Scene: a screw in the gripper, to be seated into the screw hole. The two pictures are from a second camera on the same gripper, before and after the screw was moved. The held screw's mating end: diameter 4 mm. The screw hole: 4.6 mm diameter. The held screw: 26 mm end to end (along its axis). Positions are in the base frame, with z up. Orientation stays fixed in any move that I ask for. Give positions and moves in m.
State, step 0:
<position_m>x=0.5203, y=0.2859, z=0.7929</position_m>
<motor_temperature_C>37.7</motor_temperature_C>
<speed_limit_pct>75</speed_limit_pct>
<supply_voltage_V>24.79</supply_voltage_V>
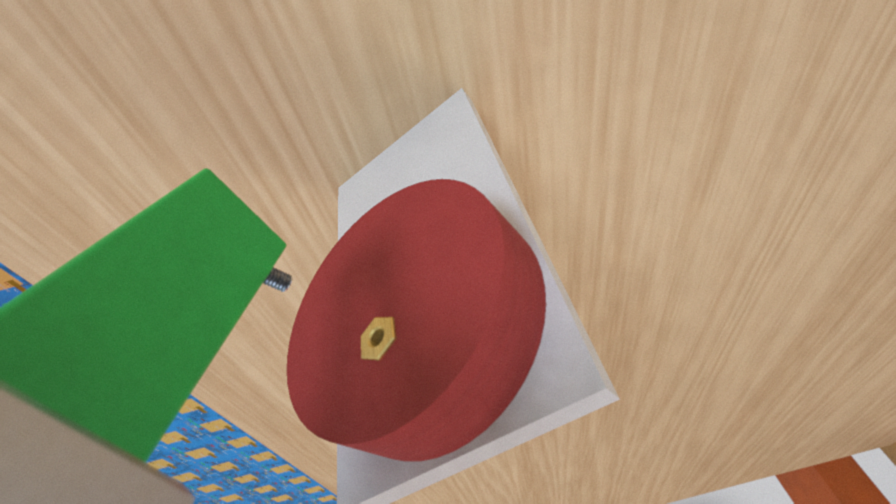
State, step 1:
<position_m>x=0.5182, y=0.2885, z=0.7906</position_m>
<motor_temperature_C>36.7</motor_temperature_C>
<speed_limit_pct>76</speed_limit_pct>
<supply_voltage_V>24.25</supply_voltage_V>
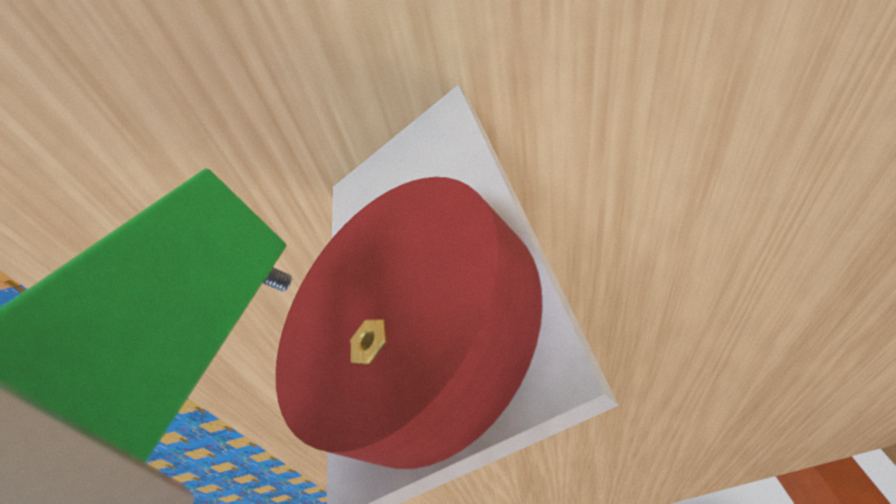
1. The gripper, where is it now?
x=0.5182, y=0.2885, z=0.7906
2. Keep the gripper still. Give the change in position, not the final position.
x=0.0000, y=0.0000, z=0.0000
